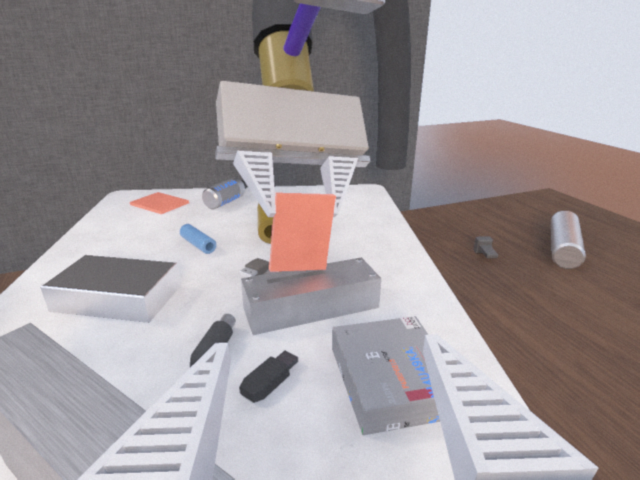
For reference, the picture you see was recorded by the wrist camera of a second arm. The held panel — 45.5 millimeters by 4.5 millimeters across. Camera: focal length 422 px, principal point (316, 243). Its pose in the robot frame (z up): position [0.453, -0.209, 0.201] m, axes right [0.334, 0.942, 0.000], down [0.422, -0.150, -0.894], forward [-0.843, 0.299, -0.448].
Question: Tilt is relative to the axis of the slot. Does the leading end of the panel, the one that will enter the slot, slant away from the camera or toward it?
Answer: toward
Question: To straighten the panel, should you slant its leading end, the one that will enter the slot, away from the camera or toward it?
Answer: away
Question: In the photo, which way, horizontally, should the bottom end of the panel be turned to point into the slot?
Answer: Right
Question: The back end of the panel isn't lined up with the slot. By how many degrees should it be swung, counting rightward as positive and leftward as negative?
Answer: -7°
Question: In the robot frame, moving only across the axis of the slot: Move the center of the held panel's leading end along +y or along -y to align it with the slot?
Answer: -y
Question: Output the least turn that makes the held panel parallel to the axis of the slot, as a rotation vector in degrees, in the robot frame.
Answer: [8, 3, 0]
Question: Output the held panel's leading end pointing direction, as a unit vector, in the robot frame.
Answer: [0.05, -0.15, -0.99]
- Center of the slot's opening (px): (296, 276)
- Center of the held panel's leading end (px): (297, 269)
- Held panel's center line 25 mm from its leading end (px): (301, 239)
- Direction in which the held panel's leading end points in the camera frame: [-0.12, 0.93, 0.35]
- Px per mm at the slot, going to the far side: 0.7
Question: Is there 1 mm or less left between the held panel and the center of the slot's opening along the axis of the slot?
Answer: No
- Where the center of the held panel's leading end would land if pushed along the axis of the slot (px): (298, 276)
